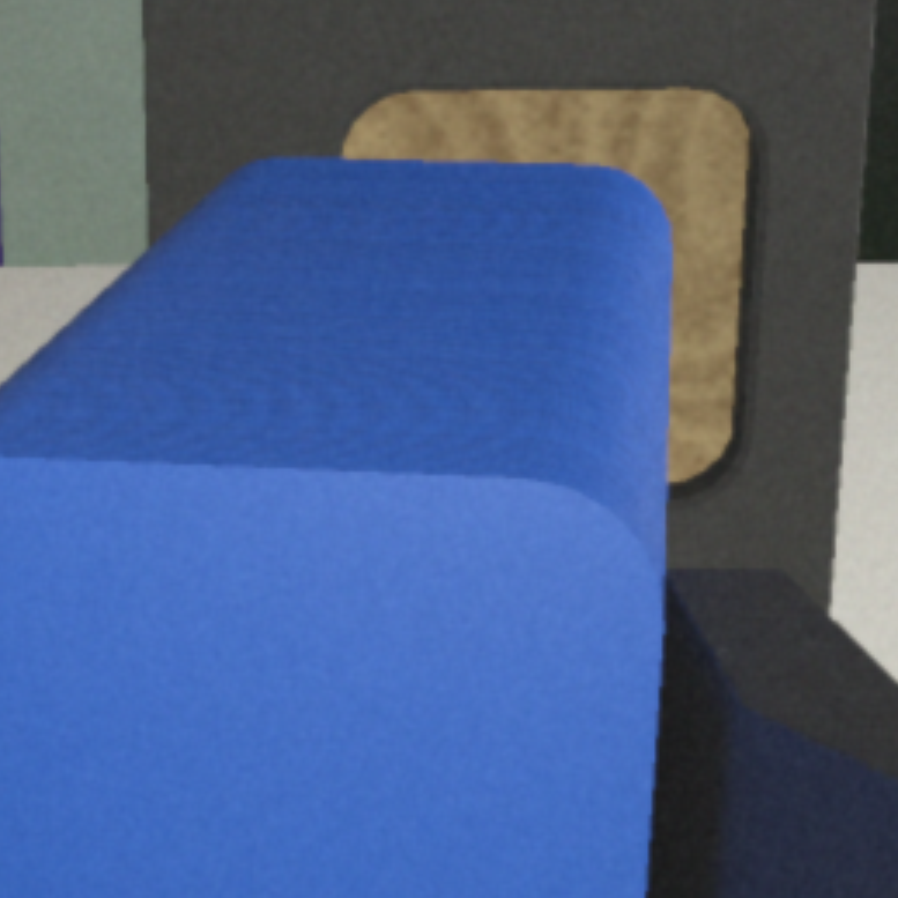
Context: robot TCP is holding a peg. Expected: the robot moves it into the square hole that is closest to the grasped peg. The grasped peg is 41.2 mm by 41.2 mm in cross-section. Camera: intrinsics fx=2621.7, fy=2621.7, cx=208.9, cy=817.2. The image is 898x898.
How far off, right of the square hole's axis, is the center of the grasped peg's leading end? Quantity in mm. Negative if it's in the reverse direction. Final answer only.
-12.3

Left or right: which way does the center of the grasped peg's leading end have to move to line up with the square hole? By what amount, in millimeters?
12.3 mm right

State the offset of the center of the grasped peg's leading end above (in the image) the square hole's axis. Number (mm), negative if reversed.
-1.4

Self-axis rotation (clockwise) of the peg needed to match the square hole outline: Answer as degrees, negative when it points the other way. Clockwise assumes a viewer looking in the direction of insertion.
-1

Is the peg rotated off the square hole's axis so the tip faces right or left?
right

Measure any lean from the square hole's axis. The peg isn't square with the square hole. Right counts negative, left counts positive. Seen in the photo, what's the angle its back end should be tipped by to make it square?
-6°
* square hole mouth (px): (545, 302)
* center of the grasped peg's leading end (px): (427, 397)
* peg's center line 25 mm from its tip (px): (400, 466)
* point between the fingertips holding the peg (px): (270, 763)
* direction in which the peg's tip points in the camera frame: [0.17, -0.37, 0.91]

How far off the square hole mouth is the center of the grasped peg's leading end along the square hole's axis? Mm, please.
Hard to tell when looking along the axis: probably 15 to 44 mm. A side view would help.
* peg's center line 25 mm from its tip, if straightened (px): (431, 465)
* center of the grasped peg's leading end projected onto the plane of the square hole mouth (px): (424, 315)
